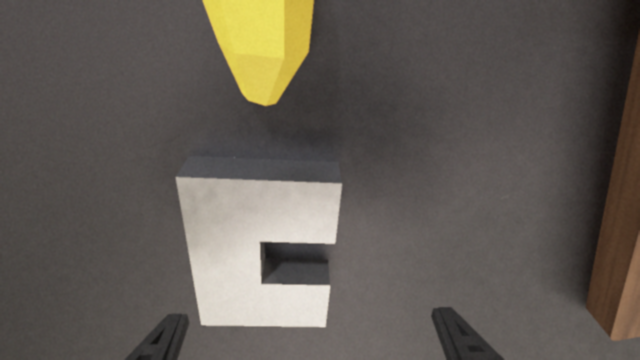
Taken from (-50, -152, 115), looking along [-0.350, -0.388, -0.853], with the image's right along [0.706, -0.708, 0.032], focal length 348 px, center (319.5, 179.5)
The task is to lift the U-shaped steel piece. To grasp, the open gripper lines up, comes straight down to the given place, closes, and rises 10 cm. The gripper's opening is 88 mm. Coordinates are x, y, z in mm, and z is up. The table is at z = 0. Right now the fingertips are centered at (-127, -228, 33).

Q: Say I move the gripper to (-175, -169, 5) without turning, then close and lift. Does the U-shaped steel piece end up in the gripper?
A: No

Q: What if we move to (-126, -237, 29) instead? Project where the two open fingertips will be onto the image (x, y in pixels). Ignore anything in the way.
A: (213, 318) and (443, 312)

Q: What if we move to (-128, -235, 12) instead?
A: (215, 283) and (423, 278)

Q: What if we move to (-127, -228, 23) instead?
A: (196, 295) and (423, 289)
